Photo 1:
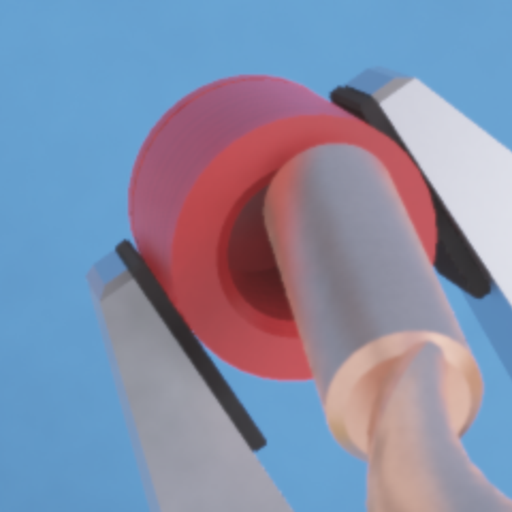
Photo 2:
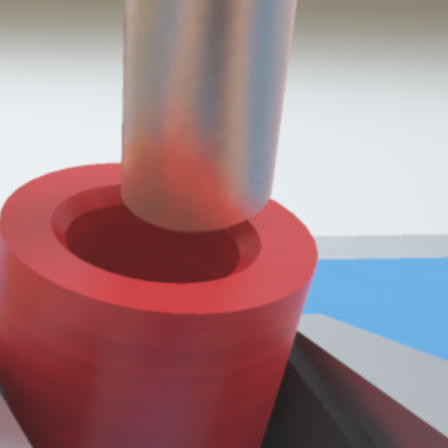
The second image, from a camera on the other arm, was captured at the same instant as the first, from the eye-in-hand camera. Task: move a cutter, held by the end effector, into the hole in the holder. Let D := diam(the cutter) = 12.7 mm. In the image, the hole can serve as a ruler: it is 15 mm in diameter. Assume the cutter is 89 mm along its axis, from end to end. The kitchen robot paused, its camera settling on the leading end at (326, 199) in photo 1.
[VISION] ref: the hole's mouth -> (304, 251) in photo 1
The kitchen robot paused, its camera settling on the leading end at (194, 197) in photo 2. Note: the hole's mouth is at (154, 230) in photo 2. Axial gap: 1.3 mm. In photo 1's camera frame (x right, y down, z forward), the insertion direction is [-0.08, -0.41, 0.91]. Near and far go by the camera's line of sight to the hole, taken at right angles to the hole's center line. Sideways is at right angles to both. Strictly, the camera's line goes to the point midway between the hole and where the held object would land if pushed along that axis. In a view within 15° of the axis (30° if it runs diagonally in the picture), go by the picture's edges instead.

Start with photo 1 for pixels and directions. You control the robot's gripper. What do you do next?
Swing the cutter's back end 4.2° right and 12.7° up in the image, pivoting on its leading end. Shift the cutter 1.5 mm left and 5.4 mm down in the image. Then push it straight in.
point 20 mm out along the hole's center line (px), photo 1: (358, 303)
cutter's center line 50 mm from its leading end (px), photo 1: (432, 474)
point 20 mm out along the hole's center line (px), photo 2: (202, 5)
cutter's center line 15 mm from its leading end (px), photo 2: (205, 49)
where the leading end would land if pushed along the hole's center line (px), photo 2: (191, 210)
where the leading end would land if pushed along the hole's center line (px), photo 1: (323, 197)

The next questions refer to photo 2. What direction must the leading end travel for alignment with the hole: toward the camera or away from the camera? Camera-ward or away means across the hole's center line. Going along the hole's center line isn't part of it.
toward

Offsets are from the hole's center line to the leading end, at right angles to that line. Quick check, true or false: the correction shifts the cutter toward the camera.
True

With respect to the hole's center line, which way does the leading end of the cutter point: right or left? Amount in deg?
right, 6.9°

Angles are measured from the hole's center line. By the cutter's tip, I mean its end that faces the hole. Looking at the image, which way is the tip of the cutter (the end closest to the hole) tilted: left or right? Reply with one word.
right
